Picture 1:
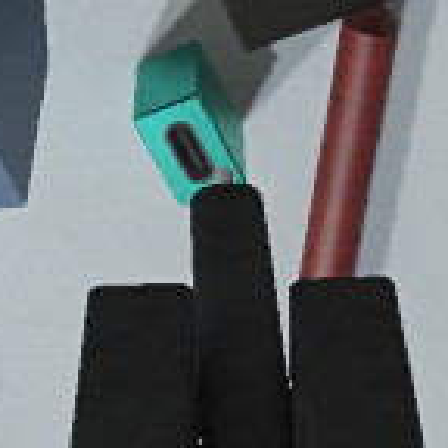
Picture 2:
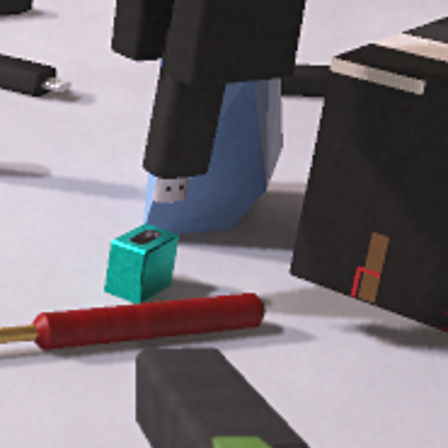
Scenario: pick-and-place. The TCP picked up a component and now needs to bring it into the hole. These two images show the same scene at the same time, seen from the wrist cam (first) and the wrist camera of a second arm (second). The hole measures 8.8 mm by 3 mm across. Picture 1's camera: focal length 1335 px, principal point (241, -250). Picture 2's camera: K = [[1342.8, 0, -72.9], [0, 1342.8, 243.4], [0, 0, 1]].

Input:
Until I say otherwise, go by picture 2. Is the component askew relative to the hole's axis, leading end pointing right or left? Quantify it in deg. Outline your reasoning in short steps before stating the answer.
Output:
Leading end at (168, 199)
20 mm back along its center line: (185, 114)
If it were straight, that would be at (182, 113)
The difference has a component of 3.3 px right
At about 4.77 px/mm, that's 3.3 / 4.77 = 0.7 mm
Its tail end leans asin(0.7 / 20) = 2° that way, so its leading end points left
Answer: 2 degrees left
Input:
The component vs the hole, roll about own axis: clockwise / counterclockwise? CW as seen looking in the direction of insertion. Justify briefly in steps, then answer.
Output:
Across its leading end, its midline runs from (153, 201) to (183, 198)
Matched to the hole, that would run from (159, 204) to (178, 195)
So it's rolled about 23° clockwise
Answer: clockwise
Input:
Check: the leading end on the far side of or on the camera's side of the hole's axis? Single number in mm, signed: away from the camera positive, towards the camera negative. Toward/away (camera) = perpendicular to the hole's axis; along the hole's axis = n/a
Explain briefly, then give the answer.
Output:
Picture 2: leading end at (168, 199), hole at (145, 237)
Picture 1: leading end at (223, 194), hole at (189, 153)
Let g be the gap along the axis, d the offset away from picture 2's camera, and s the offset to the right in picture 2
s ≈ 3.8 mm
In picture 2 it looks 8.8 mm out along the axis: 0.92 g + 0.38 d = 8.8
In picture 1 it looks 4.0 mm across the axis (right is positive): -0.79 d + 0.61 s = 4.0
Solving: g = 10.4 mm, d = -2.1 mm
Answer: -2.1
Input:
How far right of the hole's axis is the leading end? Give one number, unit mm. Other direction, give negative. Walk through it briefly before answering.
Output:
Leading end at (168, 199), hole at (145, 237)
Gap along the axis ≈ 10.4 mm
Pushed straight in, it lands at (162, 243)
Its miss has a component of 17.2 px right
Scale that way ≈ 4.54 px/mm
Offset = 17.2 / 4.54 = 3.8 mm
Answer: 3.8
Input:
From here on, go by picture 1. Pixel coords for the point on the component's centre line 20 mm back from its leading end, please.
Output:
(235, 314)
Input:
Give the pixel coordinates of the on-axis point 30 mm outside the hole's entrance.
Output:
(189, 327)
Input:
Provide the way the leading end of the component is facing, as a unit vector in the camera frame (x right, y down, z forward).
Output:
[-0.07, -0.31, 0.95]
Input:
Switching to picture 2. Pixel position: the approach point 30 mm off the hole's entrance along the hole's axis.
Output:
(165, 109)
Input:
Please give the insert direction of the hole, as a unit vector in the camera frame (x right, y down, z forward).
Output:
[-0.07, 0.91, 0.40]
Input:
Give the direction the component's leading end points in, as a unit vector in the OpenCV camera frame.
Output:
[-0.10, 0.90, 0.43]
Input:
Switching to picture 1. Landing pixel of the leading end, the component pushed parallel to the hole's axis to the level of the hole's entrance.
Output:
(221, 141)
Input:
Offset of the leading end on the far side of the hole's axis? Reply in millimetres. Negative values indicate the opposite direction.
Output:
-1.6
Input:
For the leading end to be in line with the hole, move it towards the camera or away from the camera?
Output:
away
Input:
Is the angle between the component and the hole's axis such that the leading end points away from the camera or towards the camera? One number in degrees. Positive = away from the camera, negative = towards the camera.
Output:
1
